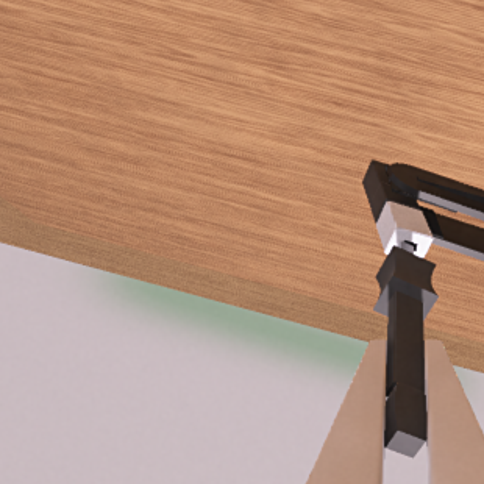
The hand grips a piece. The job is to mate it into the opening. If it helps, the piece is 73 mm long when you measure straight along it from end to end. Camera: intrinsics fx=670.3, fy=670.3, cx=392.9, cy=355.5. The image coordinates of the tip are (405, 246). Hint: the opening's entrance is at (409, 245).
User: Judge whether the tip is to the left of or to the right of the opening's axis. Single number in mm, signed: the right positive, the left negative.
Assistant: -1.0
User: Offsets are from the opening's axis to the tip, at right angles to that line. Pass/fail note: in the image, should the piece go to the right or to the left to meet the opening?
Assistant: To the right
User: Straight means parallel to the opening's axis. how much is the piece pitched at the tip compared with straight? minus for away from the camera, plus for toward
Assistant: -8°
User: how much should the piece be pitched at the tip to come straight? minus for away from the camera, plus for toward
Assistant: +8°
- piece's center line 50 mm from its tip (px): (405, 364)
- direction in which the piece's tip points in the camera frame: [0.01, -0.61, 0.80]
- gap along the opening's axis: 0.6 mm
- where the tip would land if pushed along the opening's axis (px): (405, 244)
